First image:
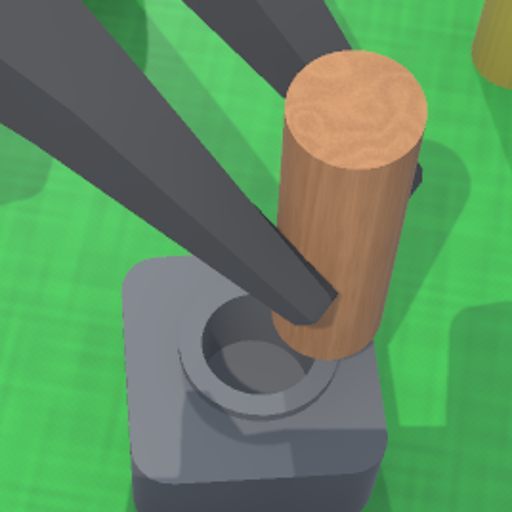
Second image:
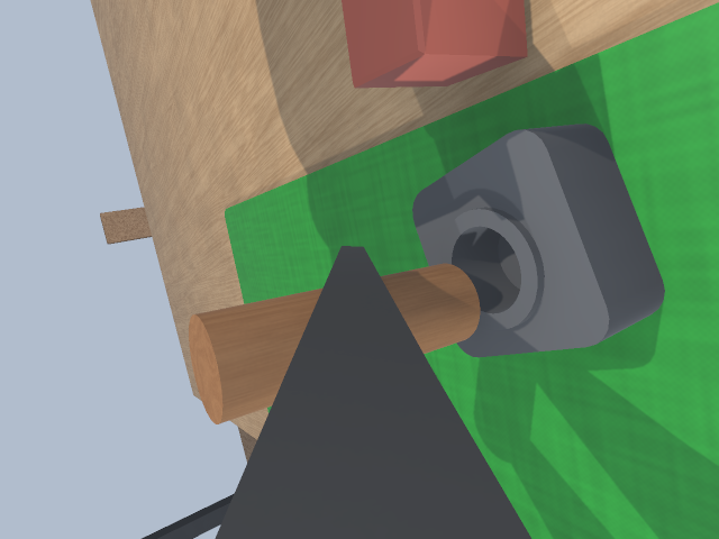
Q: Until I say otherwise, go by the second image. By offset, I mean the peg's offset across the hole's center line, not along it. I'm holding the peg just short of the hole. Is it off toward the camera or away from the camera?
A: It's off away from the camera.
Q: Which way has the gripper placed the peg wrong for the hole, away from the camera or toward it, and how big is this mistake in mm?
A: Away from the camera, 15.1 mm.
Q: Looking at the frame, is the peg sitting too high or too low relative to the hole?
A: Too low
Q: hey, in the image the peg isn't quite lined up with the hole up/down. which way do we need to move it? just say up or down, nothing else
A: up
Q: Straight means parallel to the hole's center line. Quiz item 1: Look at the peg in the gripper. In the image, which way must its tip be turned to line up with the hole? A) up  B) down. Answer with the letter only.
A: A
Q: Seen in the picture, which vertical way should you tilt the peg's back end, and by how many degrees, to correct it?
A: Down, 3°
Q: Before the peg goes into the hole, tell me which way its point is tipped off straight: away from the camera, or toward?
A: Away
